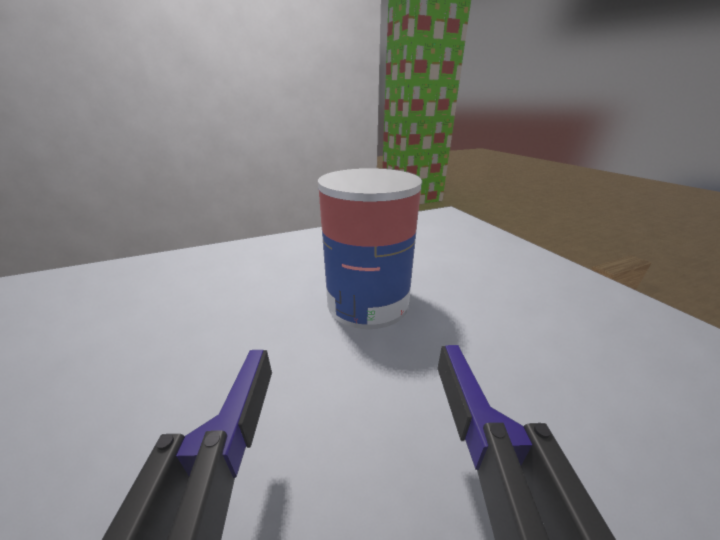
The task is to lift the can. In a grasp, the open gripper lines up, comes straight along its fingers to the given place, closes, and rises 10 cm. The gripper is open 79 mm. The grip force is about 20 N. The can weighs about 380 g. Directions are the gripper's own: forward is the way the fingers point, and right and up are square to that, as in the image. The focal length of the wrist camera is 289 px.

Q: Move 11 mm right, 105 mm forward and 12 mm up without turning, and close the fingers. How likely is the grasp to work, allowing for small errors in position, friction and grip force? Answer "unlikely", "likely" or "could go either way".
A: could go either way

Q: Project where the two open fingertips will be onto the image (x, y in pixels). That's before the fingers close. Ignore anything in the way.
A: (315, 241) and (419, 239)

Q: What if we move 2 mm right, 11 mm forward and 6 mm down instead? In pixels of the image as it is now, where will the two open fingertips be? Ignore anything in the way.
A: (280, 351) and (435, 347)

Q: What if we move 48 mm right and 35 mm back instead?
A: (379, 434) and (593, 427)
